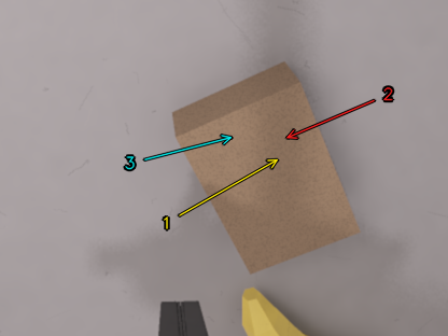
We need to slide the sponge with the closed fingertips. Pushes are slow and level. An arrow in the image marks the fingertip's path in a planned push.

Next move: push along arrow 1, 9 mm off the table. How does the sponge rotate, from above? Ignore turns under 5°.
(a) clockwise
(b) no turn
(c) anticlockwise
b
